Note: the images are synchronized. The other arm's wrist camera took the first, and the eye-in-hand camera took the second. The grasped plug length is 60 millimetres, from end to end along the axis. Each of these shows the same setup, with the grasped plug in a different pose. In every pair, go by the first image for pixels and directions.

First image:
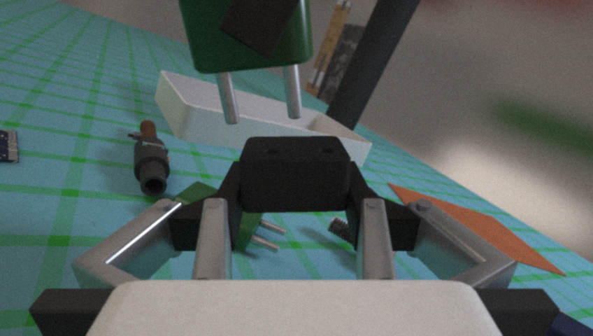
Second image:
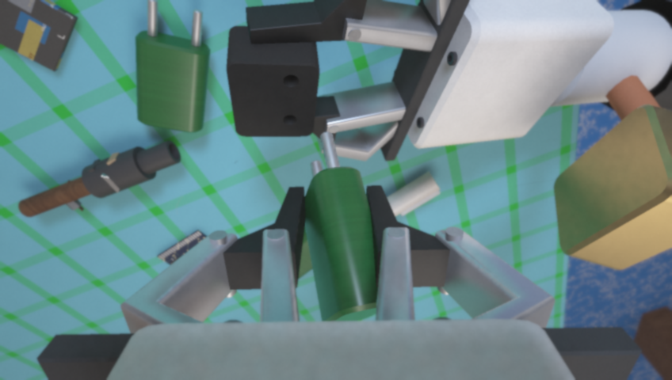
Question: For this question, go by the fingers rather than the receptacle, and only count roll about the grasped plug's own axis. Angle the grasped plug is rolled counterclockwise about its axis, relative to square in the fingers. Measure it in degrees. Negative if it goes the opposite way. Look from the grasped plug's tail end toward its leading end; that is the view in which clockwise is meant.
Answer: -14.5
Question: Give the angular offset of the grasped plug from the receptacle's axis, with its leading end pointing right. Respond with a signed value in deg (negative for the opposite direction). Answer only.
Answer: 6.4
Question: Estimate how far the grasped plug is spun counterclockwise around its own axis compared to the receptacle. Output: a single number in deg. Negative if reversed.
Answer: -5.9
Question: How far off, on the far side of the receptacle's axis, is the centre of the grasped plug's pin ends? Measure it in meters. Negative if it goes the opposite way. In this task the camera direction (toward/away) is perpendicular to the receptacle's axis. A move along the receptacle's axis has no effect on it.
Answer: -0.0106
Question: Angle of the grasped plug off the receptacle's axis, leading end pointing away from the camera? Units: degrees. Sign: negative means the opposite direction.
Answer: 6.4
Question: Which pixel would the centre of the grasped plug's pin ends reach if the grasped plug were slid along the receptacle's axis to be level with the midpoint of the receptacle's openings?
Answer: [265, 161]
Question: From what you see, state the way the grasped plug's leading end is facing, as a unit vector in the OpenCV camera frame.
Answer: [0.11, 0.89, 0.45]

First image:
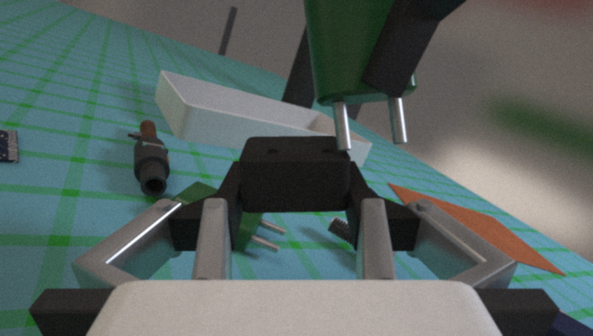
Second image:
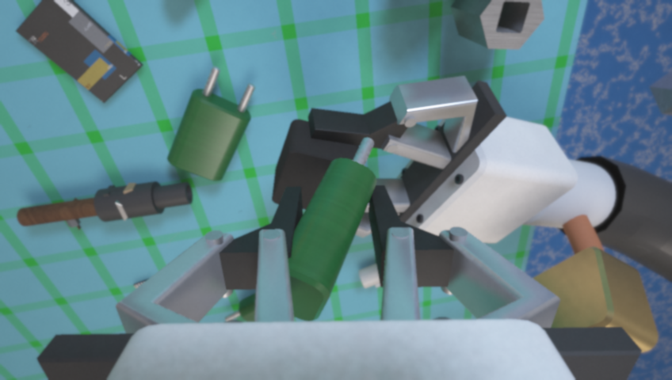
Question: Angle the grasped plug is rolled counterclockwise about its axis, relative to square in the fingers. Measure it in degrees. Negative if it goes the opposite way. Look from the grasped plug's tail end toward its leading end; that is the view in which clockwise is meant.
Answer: -12.3
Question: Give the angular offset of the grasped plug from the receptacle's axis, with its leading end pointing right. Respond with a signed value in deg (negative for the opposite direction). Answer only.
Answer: 9.5
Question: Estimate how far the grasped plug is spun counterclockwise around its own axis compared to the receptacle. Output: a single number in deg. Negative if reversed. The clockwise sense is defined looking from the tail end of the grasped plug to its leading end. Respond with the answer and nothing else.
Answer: 8.0
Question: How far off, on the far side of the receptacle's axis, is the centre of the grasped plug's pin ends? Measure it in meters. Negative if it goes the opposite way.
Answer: -0.0020
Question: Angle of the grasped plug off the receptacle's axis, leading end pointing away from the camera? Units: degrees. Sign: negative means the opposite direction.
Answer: -19.6
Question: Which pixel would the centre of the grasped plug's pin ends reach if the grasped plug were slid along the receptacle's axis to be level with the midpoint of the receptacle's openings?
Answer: [372, 155]
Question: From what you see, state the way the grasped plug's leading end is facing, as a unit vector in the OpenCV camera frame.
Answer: [0.13, 0.99, -0.01]

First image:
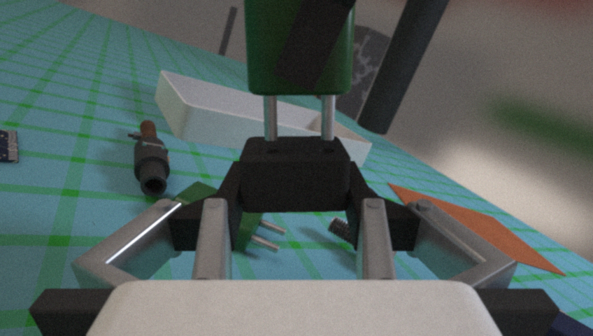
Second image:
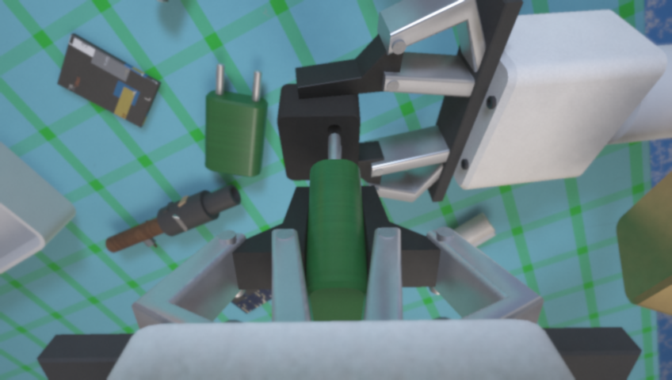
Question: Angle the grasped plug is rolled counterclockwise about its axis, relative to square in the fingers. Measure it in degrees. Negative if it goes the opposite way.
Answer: 0.0
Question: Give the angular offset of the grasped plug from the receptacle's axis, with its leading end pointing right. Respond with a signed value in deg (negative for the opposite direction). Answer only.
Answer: 0.0
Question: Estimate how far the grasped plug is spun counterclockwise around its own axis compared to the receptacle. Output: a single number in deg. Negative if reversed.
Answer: 0.0
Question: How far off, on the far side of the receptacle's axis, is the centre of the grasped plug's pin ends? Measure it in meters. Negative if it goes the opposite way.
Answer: 0.0000
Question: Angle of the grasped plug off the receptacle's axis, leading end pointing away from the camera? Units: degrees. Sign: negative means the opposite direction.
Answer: 0.0
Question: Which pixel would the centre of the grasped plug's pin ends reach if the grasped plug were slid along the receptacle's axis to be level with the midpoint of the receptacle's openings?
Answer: [299, 150]
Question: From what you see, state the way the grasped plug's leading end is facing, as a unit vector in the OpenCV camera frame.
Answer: [0.00, 0.94, 0.34]

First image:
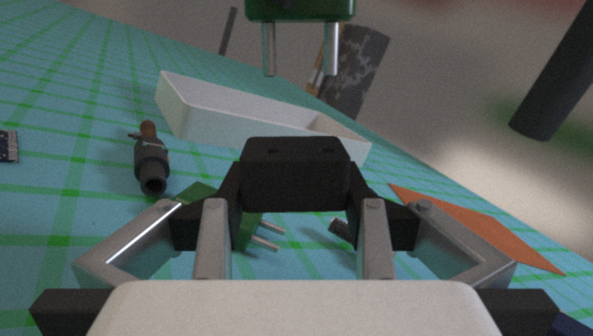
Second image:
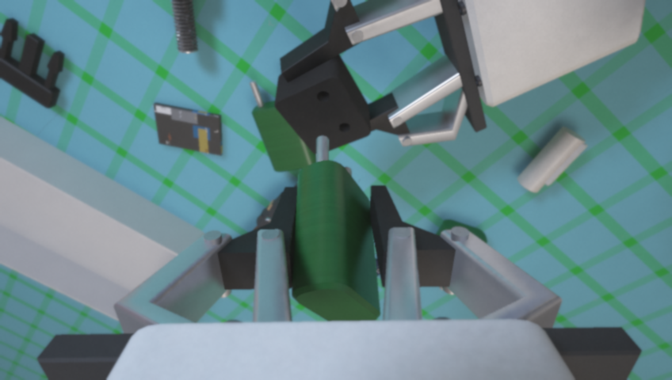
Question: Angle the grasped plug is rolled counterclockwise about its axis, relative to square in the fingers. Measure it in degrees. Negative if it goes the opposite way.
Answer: 27.2
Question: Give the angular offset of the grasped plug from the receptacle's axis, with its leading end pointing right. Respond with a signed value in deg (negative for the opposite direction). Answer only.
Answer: 0.2
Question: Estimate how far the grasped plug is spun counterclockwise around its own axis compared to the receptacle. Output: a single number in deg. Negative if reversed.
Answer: 0.0
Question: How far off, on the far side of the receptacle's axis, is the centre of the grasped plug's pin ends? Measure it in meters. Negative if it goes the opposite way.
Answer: 0.0000
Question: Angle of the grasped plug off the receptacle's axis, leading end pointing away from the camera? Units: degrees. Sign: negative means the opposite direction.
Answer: 0.2
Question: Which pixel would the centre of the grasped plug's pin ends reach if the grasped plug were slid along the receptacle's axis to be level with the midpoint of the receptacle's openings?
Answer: [299, 150]
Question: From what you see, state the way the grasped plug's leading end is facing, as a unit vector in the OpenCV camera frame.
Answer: [0.01, 0.94, 0.35]

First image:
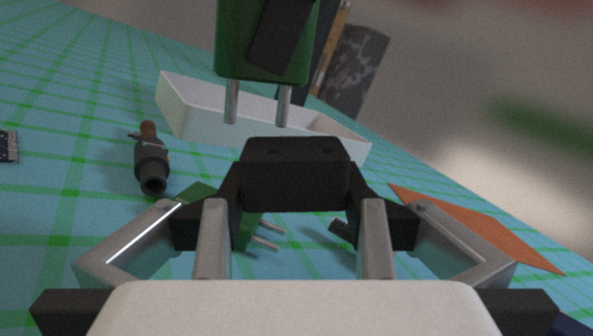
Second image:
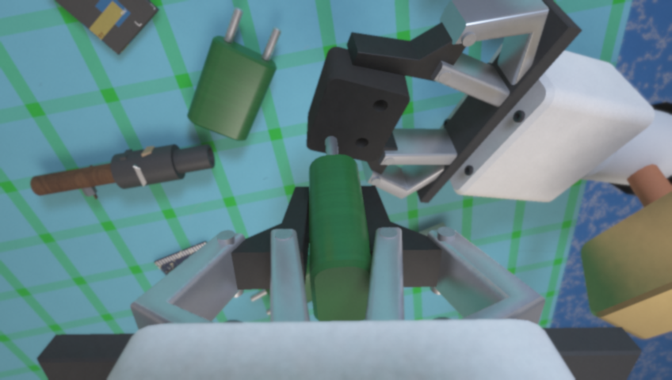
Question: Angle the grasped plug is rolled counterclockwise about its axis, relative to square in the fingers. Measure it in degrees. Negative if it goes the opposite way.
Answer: 0.2
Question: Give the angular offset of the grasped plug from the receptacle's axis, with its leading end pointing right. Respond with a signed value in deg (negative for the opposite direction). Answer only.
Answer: -8.6
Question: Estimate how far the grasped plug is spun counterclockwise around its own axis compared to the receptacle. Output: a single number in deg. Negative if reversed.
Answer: 17.6
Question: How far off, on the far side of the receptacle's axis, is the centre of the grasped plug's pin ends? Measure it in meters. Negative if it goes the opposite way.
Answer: 0.0110
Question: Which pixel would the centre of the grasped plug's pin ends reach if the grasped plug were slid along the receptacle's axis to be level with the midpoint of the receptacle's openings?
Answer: [256, 143]
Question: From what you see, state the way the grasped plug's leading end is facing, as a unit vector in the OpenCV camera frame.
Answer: [-0.15, 0.93, 0.34]
